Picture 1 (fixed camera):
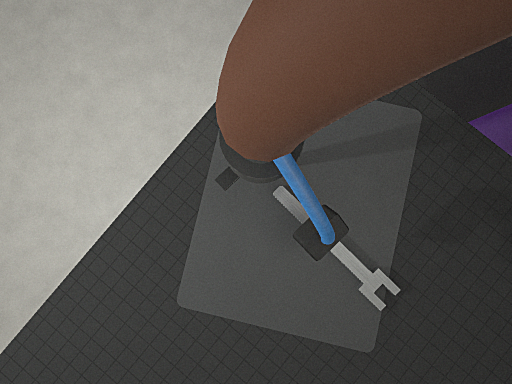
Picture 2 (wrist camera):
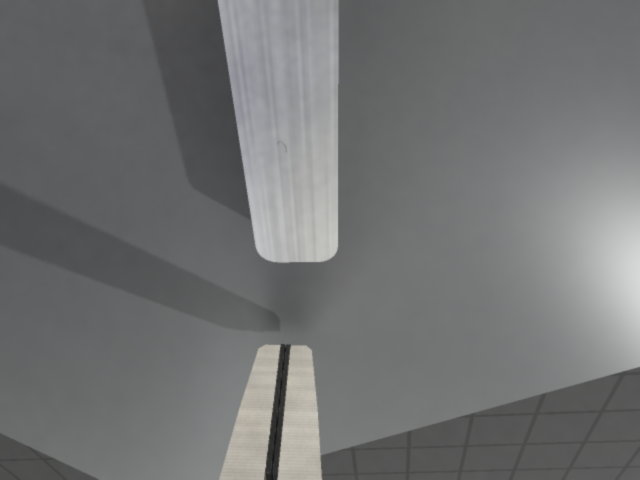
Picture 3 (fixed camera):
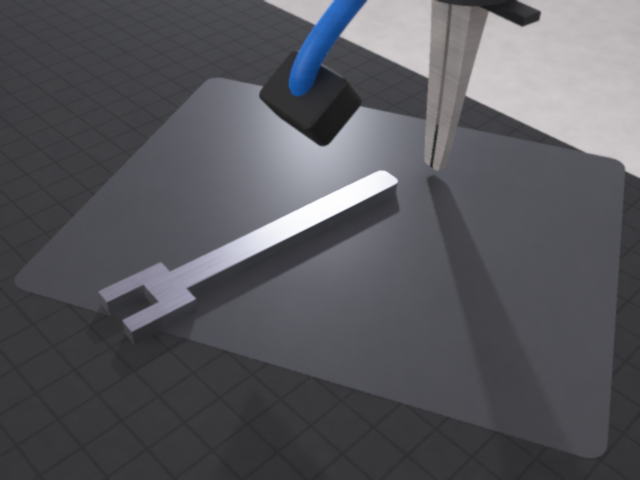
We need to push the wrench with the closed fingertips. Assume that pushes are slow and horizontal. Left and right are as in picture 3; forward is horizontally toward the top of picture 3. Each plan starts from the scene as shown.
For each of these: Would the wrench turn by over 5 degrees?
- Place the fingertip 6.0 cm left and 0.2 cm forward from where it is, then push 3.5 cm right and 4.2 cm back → Yes.
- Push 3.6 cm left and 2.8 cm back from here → No.
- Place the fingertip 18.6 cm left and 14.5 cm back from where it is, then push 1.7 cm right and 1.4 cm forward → No.
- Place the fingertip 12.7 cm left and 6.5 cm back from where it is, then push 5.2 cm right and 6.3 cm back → Yes.
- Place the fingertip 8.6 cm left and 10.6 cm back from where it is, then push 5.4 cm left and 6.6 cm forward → Yes.
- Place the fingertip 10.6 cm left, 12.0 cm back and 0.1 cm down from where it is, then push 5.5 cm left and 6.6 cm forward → Yes.
